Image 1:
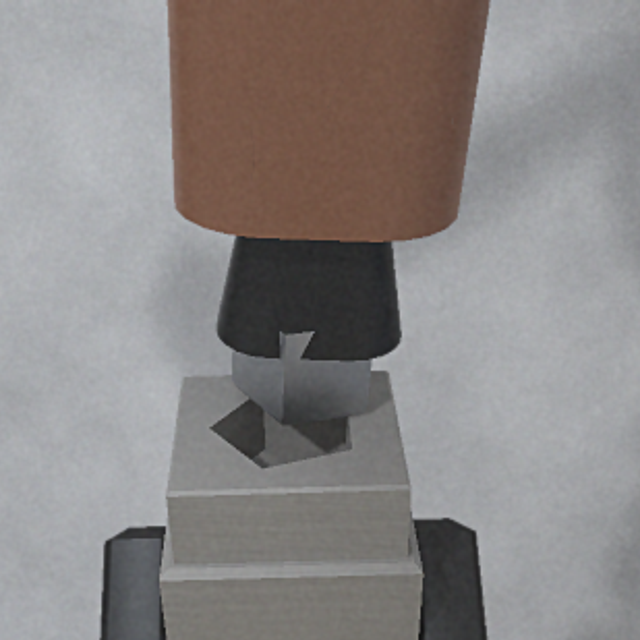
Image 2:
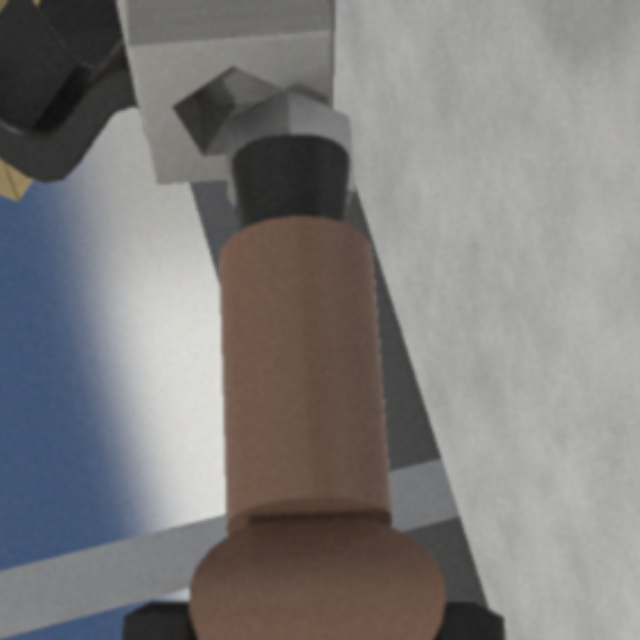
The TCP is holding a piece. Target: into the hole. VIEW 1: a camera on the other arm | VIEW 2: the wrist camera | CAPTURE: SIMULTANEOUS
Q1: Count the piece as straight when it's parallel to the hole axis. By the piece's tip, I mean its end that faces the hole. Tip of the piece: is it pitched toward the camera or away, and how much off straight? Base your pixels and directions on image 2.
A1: Toward, 3.4°
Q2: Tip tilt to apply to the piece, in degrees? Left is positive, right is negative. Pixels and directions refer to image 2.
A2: +2.4°
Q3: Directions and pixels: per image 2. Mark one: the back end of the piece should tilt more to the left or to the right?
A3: right
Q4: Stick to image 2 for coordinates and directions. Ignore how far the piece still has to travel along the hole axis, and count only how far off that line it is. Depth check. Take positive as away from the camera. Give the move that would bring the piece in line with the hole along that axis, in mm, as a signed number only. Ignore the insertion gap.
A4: -2.3
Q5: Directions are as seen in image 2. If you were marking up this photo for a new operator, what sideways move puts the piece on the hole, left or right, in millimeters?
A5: Left, 6.1 mm
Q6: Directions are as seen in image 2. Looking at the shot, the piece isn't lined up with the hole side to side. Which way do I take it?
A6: Left
